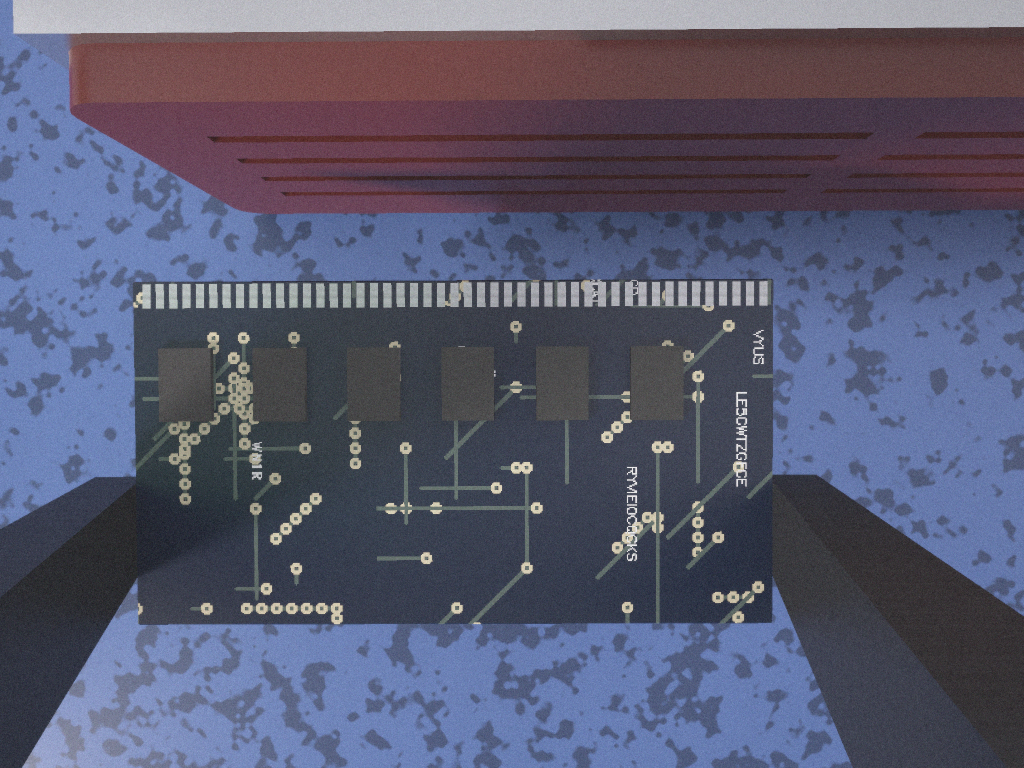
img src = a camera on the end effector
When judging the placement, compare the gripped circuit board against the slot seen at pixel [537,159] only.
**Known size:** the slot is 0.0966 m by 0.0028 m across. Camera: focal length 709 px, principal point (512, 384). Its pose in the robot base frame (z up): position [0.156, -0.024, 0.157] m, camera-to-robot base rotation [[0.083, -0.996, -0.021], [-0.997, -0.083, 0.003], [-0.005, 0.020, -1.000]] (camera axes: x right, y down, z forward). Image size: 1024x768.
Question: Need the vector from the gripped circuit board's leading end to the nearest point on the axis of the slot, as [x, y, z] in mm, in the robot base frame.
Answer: [1.1, -13.0, -8.7]
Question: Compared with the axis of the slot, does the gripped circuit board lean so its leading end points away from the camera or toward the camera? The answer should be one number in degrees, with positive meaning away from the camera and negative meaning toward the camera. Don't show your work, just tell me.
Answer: 0
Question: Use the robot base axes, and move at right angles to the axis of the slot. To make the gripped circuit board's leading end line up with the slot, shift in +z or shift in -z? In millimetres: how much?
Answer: -z, 9 mm
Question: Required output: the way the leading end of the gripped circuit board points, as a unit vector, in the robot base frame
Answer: [1.00, 0.09, 0.00]
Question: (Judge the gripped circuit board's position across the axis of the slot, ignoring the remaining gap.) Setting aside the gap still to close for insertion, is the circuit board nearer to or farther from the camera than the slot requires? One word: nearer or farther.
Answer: nearer
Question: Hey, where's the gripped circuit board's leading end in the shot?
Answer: (452, 280)
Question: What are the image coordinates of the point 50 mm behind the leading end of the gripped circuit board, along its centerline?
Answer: (454, 611)
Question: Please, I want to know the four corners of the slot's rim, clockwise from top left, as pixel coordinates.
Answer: (244, 158), (832, 155), (824, 160), (250, 163)
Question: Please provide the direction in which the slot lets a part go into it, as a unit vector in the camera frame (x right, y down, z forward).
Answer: [0.00, -1.00, -0.02]
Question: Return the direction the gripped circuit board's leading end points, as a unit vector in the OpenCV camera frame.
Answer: [0.00, -1.00, -0.02]
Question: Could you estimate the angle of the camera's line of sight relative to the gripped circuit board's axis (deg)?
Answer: 83°
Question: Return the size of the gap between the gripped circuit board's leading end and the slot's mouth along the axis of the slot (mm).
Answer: 21 mm
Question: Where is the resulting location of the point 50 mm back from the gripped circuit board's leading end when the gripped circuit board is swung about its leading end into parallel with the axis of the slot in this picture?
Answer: (454, 611)
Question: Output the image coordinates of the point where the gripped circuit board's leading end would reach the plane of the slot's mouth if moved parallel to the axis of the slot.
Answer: (452, 142)
